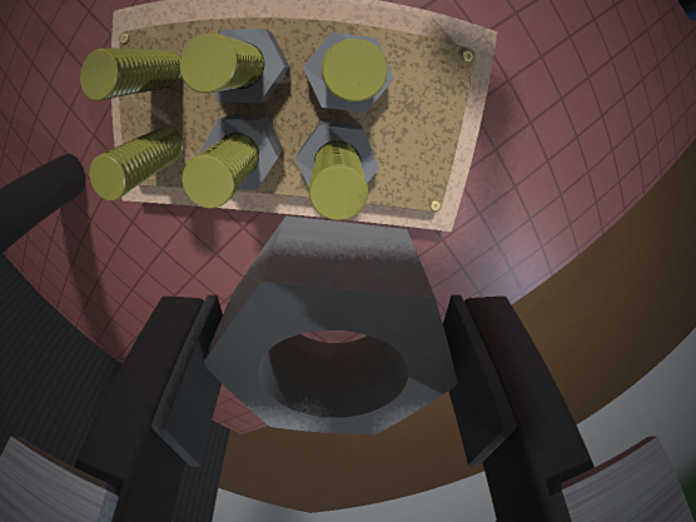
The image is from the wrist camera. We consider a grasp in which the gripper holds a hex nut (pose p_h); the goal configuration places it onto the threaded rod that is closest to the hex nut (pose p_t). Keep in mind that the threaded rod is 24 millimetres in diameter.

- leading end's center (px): (335, 303)
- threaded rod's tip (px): (338, 194)
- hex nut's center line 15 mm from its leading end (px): (334, 357)
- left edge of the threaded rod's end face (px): (310, 195)
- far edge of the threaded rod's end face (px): (339, 219)
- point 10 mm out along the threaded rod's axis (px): (338, 204)
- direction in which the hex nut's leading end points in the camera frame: [0.01, -0.47, 0.88]
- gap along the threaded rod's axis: 62.6 mm
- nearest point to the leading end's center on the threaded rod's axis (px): (342, 303)
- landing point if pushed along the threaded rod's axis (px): (334, 194)
